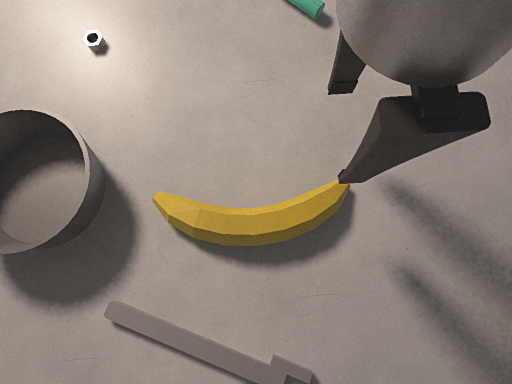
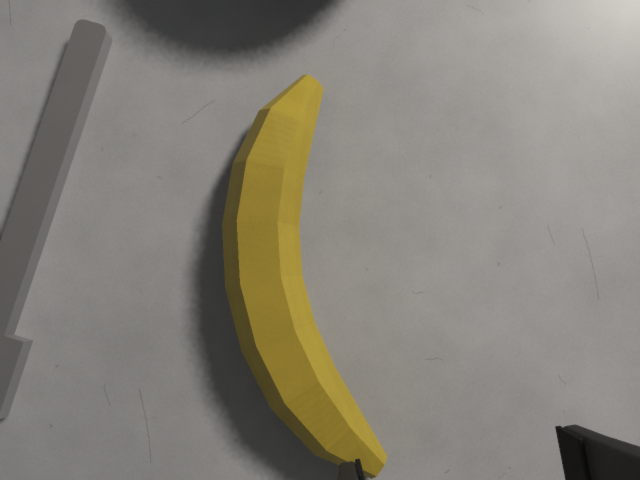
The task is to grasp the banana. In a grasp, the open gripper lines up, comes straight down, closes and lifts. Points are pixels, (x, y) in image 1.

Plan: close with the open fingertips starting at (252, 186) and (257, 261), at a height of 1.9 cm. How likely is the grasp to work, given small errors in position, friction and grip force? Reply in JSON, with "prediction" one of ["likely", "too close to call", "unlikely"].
{"prediction": "too close to call"}
